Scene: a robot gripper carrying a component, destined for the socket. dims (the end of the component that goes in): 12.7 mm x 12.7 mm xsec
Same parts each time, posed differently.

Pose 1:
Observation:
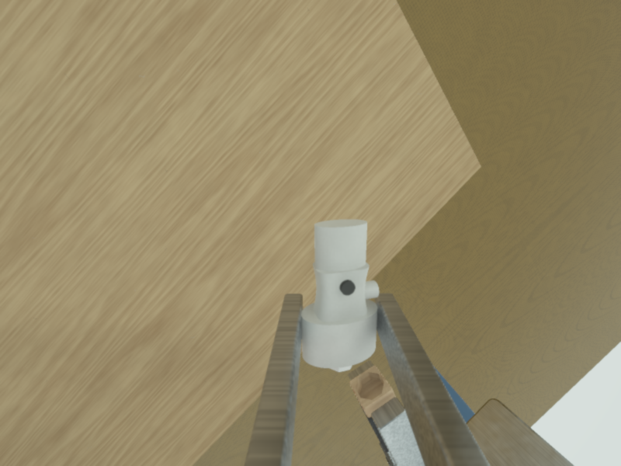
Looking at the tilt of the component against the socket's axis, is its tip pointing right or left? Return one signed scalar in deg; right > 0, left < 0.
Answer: -23

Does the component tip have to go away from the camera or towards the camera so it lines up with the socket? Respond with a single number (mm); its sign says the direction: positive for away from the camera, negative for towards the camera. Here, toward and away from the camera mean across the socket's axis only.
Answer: +4

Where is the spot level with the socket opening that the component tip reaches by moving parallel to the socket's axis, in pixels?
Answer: (359, 399)

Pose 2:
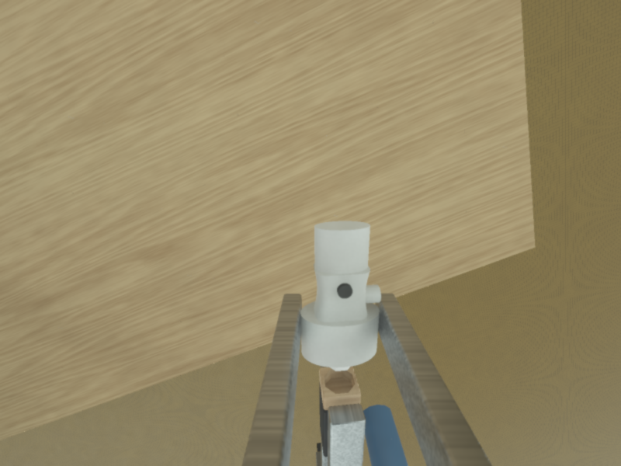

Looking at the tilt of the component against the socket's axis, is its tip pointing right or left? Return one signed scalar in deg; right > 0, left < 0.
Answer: 0

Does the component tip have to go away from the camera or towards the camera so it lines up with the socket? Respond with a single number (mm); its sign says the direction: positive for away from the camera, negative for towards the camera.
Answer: 0

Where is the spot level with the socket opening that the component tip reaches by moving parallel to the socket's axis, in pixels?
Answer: (338, 380)

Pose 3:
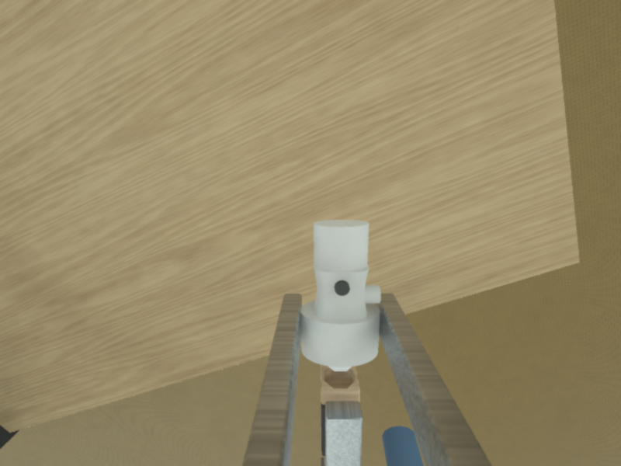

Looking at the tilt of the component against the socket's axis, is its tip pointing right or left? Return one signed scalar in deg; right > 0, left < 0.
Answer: 0

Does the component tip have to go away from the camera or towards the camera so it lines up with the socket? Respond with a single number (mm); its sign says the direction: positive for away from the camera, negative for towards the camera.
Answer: 0

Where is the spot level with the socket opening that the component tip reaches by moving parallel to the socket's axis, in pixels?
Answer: (339, 376)

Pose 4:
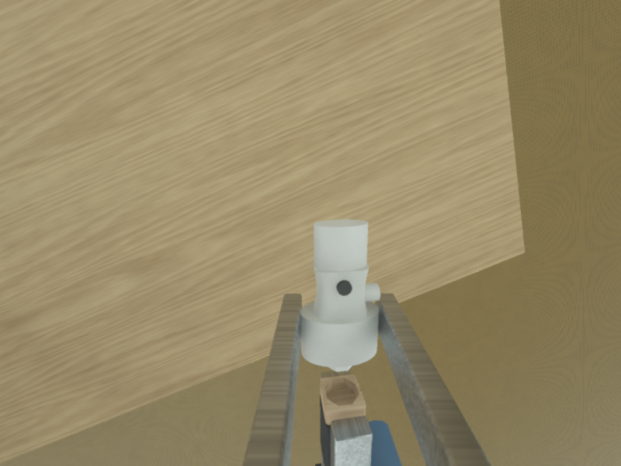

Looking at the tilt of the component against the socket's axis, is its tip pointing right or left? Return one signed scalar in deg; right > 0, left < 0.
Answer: 0

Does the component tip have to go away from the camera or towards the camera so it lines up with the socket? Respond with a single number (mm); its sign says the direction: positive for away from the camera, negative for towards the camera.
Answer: -7

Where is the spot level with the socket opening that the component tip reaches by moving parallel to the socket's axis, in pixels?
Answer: (338, 378)

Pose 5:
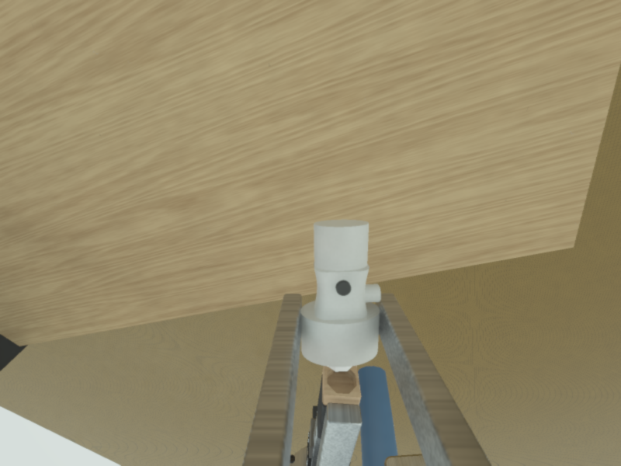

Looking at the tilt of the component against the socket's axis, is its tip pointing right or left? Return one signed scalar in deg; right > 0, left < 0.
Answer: +8

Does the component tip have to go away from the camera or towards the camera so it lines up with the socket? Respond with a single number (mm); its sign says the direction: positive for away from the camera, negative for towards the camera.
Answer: +1

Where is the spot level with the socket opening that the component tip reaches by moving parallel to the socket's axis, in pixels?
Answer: (336, 378)

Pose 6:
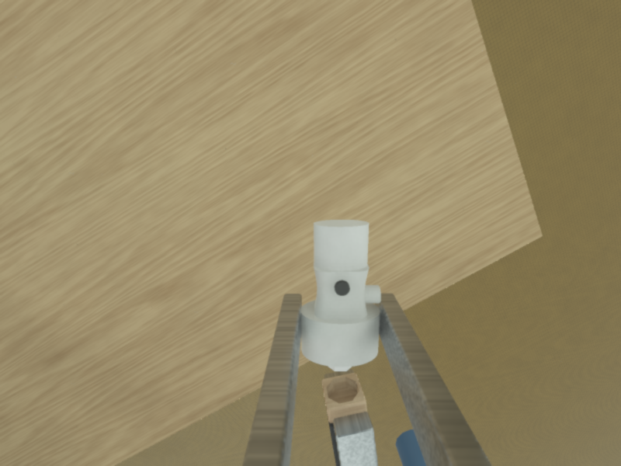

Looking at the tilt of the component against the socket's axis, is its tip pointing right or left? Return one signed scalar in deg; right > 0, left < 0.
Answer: -8

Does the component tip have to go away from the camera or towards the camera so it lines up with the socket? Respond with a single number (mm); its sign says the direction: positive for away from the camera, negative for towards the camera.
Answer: -4

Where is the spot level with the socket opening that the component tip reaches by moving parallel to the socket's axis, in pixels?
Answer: (342, 381)

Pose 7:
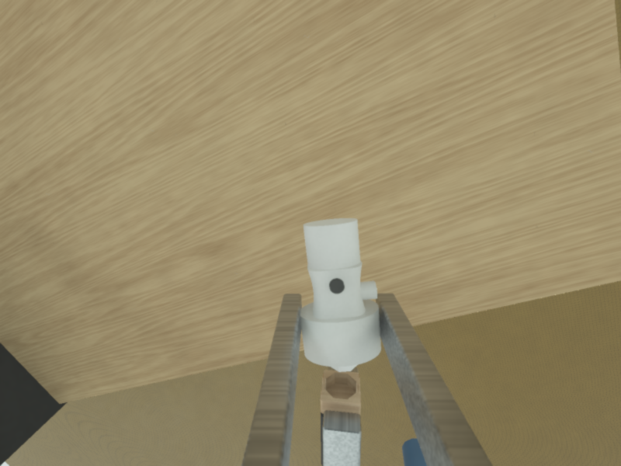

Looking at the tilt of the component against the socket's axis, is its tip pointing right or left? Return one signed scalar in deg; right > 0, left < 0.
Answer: +6

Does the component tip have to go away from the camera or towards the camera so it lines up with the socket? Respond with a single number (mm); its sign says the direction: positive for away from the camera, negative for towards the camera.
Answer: -4

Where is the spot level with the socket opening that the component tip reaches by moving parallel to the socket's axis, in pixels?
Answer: (343, 378)

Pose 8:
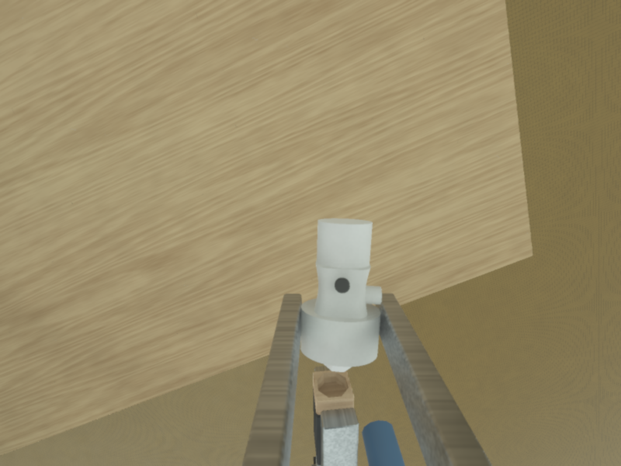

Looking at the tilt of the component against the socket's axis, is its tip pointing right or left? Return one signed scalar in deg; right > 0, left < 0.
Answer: -2

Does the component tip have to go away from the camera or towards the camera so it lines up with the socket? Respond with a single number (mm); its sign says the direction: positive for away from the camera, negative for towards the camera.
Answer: 0

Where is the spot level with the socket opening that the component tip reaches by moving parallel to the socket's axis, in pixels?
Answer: (337, 384)
